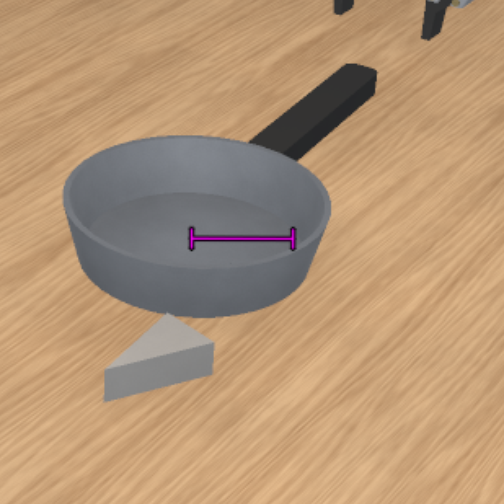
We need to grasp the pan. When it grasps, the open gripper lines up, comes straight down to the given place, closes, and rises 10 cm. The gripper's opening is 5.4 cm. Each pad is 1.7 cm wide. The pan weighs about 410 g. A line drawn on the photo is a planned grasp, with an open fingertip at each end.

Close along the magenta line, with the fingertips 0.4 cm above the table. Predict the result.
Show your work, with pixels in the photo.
Open fingertips: [191, 238] and [293, 238]
Way in: a finger hits the pan at [315, 183].
Answer: A finger hits the pan on the way in.
